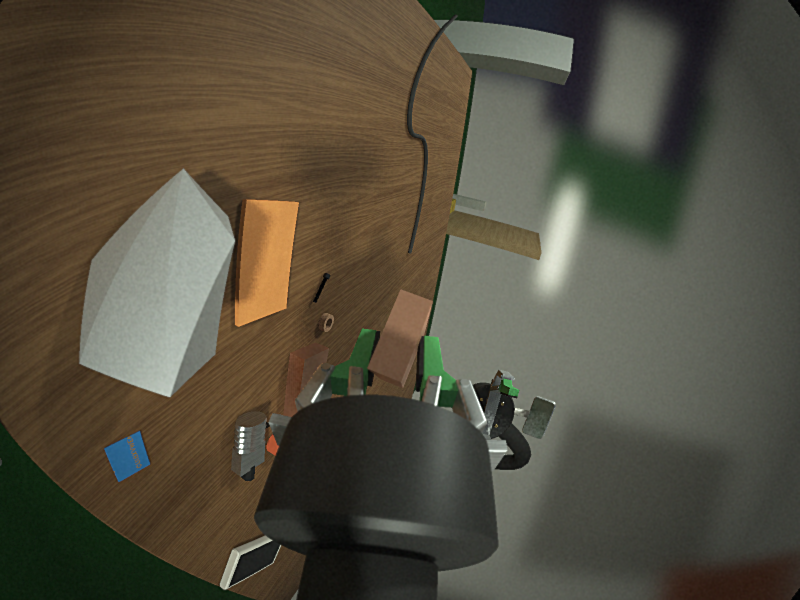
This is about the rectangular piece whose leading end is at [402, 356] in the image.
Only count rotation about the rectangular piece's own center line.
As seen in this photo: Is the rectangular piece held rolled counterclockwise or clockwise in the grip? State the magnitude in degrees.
clockwise, 15°

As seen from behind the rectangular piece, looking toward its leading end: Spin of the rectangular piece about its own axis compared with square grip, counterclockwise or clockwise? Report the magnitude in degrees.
clockwise, 15°
